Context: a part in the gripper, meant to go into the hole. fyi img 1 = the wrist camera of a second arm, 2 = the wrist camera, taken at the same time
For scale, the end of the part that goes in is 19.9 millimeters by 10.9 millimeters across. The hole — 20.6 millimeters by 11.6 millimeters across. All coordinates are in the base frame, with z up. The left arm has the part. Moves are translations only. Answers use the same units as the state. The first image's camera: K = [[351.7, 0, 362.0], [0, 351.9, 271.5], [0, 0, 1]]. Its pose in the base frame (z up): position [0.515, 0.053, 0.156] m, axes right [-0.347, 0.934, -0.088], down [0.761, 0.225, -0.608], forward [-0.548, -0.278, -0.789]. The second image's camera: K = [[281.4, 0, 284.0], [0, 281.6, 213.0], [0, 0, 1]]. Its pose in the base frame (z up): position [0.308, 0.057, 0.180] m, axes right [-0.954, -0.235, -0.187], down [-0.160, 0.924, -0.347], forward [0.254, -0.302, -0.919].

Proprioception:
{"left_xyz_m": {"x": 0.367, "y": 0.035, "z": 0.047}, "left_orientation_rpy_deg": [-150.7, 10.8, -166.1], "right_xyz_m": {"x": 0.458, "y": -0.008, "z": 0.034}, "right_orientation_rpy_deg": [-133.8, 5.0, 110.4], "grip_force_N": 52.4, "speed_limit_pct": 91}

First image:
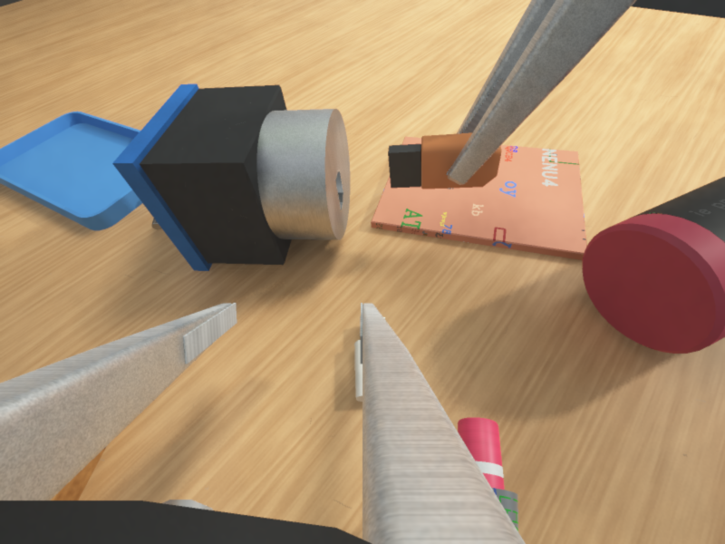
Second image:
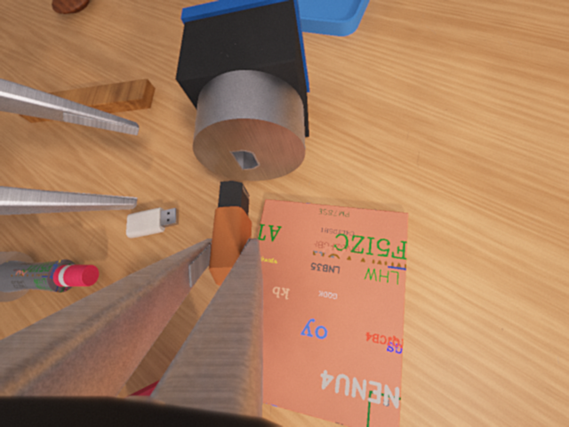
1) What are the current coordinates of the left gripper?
{"x": 0.367, "y": 0.035, "z": 0.047}
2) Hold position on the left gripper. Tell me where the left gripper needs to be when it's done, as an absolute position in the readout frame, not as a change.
{"x": 0.367, "y": 0.035, "z": 0.047}
